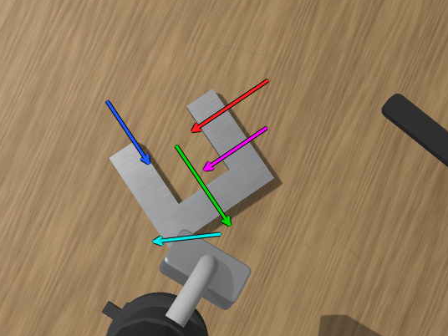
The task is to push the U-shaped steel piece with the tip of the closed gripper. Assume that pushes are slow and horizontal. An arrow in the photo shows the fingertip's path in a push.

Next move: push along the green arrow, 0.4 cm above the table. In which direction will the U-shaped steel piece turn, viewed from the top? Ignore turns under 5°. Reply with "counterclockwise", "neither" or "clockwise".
neither

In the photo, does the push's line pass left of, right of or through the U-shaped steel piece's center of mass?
Through it

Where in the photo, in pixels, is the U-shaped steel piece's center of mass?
(196, 175)

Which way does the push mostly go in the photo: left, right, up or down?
down

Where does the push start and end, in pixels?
From (176, 146) to (229, 224)
